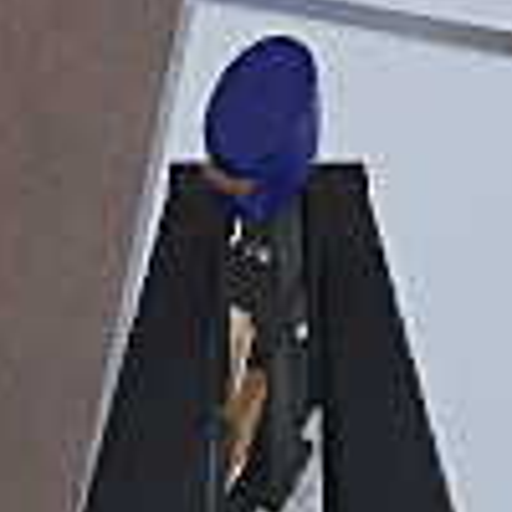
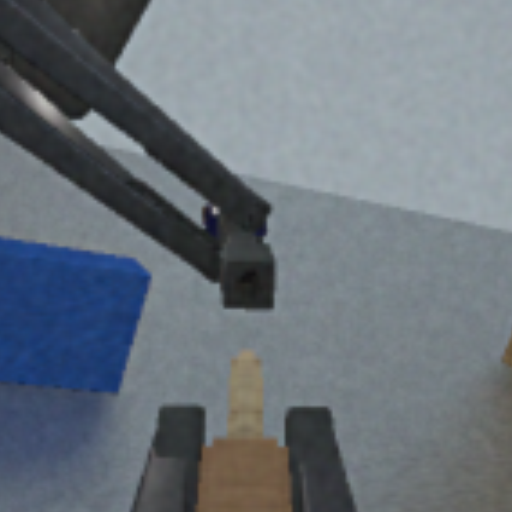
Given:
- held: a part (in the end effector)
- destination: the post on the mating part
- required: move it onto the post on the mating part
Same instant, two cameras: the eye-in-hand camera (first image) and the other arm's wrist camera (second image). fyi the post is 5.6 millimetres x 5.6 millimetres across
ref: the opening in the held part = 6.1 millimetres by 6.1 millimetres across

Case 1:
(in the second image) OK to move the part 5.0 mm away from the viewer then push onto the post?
Not yet. Tilt the part's rear end 4 degrees to the right and 5 degrees toward the viewer, pivoting on its leading end. Twist it 2 degrees clockwise, as seen from its rear end. Then make that move, and guide it straight on.
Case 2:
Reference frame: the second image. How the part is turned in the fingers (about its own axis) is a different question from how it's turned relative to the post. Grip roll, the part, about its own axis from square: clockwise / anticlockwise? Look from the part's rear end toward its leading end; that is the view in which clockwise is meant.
clockwise
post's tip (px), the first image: (233, 326)
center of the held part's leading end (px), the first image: (278, 287)
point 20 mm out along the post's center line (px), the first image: (241, 282)
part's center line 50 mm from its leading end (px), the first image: (264, 136)
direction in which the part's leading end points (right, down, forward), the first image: [0.01, 0.51, 0.86]
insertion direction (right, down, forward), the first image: [-0.10, 0.53, 0.84]
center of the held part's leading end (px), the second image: (249, 285)
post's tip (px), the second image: (246, 364)
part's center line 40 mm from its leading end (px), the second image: (237, 233)
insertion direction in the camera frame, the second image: [0.02, 0.34, -0.94]
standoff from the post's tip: 24.5 mm
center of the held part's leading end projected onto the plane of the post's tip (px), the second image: (249, 339)
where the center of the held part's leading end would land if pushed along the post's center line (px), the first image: (264, 340)
